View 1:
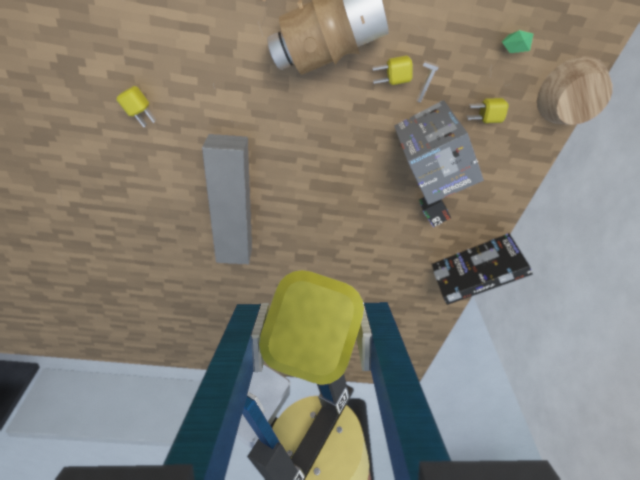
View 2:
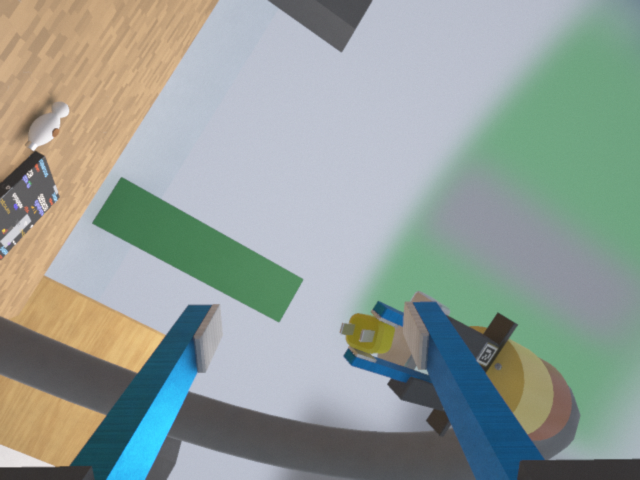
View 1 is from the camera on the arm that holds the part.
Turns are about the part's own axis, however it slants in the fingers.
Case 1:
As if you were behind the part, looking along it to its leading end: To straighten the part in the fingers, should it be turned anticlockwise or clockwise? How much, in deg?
anticlockwise, 19 degrees
